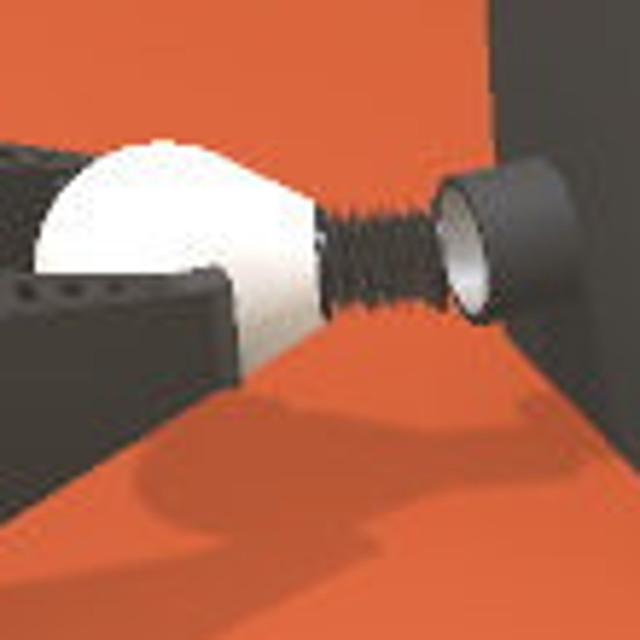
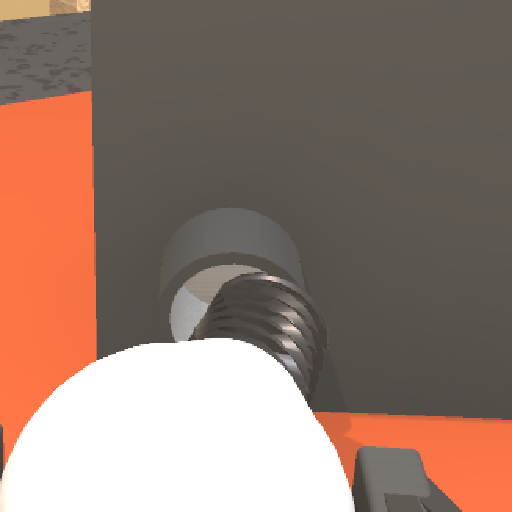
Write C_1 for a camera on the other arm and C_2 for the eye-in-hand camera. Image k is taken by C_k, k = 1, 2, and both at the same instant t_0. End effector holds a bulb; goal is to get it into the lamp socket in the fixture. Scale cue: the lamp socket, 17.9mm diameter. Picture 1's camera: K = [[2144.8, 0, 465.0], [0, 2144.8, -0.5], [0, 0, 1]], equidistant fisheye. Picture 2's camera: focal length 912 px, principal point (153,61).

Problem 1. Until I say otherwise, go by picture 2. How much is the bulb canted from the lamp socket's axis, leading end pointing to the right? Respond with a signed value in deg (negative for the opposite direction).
18
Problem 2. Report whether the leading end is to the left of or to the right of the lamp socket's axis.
Right
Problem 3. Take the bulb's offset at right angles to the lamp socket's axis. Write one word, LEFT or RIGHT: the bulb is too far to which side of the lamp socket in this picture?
RIGHT
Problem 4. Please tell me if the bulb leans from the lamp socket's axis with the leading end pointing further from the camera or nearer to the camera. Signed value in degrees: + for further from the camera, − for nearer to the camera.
2
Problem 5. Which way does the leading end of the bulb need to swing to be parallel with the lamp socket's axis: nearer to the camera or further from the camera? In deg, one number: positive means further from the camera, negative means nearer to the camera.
-2
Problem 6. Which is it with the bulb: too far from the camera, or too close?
Too close to the camera, 1.8 mm.
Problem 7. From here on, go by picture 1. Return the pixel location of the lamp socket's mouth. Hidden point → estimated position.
(462,251)
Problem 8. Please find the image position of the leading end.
(443,254)
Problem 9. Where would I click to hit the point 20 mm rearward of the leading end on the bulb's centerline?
(296,265)
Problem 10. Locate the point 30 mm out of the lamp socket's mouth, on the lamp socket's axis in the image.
(255,293)
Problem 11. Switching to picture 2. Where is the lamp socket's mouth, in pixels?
(232,320)
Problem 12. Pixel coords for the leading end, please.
(269,325)
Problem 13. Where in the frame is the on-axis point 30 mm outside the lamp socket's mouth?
(239,475)
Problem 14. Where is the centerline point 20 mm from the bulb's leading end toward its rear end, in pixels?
(227,417)
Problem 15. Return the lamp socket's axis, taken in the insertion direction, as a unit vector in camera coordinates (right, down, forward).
[0.06, -0.30, 0.95]
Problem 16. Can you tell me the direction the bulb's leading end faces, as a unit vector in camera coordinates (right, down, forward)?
[0.36, -0.28, 0.89]
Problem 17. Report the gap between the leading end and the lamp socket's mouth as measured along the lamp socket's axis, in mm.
4.4
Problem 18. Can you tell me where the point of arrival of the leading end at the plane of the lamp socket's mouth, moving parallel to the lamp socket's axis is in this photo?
(267,307)
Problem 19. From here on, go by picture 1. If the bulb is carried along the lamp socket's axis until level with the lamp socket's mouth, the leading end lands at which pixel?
(473,248)
